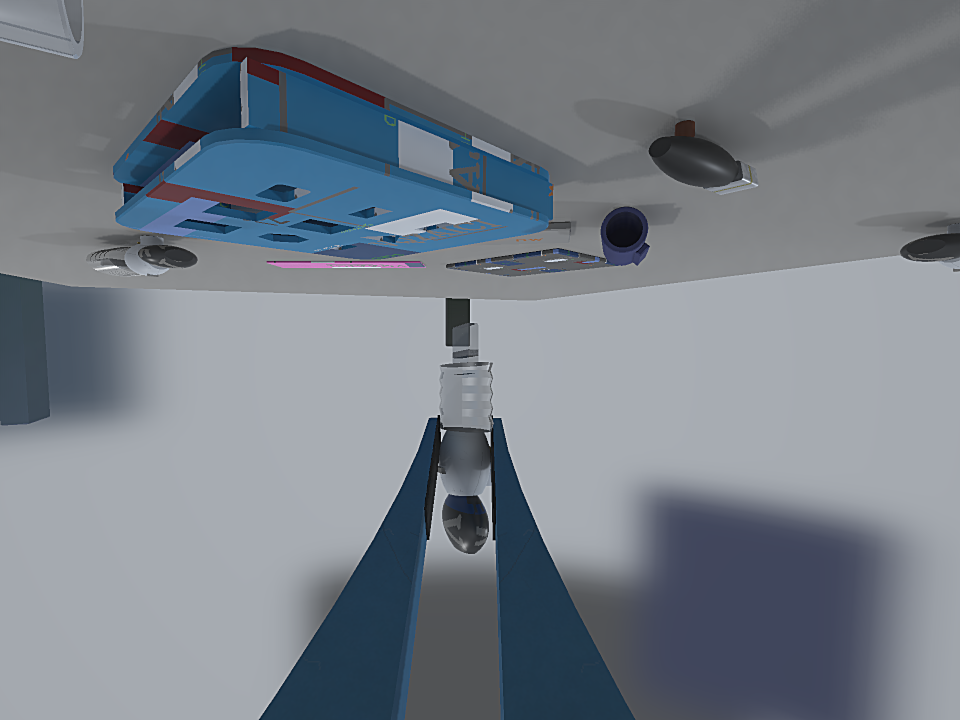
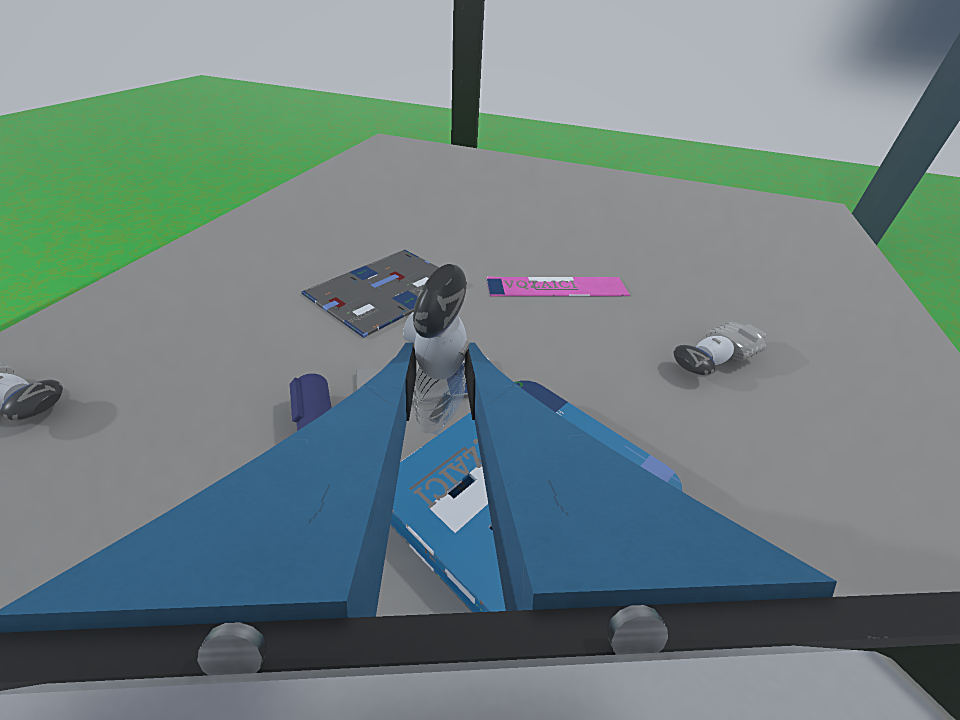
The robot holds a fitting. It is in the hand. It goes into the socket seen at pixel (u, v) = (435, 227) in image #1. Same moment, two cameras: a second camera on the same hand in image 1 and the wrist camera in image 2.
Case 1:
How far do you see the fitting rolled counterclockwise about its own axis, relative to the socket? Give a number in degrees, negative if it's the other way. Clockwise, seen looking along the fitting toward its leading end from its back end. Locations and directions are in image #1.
20
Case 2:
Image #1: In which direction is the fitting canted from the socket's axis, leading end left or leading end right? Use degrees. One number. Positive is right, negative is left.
0
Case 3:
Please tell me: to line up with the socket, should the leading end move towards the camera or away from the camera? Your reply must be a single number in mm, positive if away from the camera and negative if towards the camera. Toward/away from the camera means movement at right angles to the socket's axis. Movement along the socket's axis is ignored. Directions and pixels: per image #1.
-8
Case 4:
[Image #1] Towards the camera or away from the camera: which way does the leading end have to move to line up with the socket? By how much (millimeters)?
8 mm towards
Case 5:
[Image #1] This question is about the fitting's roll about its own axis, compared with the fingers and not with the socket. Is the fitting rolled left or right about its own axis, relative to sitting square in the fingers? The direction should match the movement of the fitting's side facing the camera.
right
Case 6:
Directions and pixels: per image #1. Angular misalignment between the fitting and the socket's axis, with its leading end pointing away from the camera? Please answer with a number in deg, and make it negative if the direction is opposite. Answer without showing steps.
8
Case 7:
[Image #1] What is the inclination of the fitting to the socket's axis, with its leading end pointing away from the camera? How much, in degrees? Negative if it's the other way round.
8
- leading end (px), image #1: (465, 325)
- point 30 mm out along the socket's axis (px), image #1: (435, 326)
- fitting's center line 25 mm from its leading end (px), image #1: (464, 402)
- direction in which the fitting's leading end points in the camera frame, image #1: [0.00, -1.00, 0.07]
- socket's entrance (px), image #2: (461, 485)
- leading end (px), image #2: (441, 422)
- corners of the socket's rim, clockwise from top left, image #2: (446, 491), (469, 472), (477, 479), (453, 498)
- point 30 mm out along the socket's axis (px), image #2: (464, 438)
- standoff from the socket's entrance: 30 mm
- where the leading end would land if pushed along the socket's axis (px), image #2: (440, 468)
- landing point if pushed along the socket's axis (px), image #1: (465, 233)
